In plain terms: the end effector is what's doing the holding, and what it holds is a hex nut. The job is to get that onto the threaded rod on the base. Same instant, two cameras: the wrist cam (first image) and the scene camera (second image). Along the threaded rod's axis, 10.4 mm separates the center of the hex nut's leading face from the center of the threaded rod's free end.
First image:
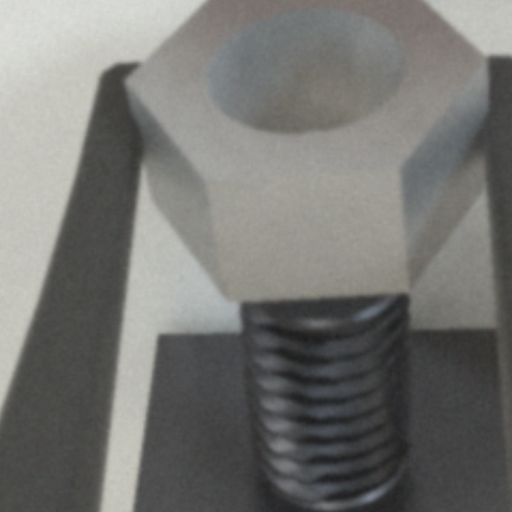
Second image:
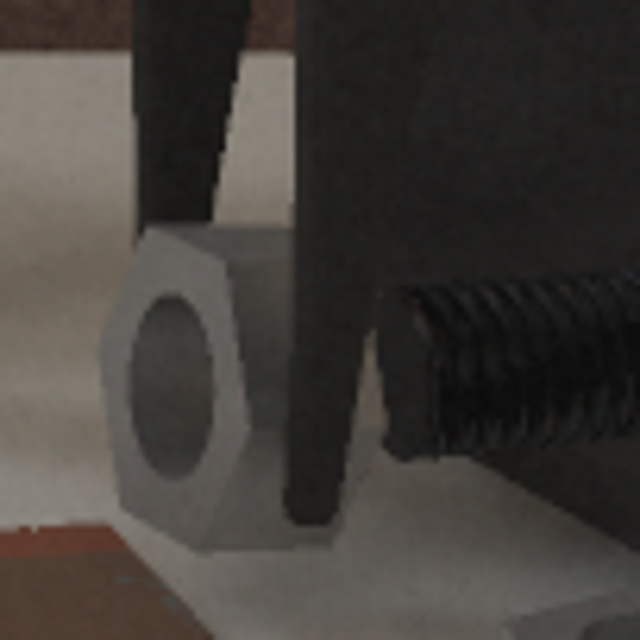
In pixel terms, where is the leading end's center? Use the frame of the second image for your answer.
[307, 384]
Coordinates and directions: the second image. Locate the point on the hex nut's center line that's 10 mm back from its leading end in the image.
[227, 386]
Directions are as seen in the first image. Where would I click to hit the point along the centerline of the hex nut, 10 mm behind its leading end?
[312, 121]
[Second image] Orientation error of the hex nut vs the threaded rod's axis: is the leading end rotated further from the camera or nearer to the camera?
Further
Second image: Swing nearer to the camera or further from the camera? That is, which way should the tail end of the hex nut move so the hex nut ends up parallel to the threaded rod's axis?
Further
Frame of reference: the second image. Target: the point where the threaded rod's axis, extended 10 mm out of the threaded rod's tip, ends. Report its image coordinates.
[311, 384]
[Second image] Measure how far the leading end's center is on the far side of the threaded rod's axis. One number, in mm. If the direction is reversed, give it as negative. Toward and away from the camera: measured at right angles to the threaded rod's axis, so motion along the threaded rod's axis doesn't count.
0.2
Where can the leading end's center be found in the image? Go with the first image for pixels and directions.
[320, 192]
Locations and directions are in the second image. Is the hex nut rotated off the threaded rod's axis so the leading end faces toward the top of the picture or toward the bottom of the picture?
Down
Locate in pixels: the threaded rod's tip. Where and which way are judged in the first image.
[322, 265]
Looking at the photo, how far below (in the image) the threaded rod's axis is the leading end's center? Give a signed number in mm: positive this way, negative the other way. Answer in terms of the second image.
0.0
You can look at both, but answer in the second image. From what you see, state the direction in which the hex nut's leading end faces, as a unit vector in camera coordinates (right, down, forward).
[0.88, -0.02, 0.47]
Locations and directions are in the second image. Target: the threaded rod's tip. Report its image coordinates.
[392, 376]
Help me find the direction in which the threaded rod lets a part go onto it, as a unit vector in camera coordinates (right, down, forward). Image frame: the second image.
[0.91, -0.09, 0.40]
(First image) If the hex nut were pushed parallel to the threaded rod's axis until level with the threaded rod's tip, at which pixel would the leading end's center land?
[324, 265]
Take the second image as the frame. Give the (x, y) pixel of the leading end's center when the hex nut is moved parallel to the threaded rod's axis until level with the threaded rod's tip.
[392, 376]
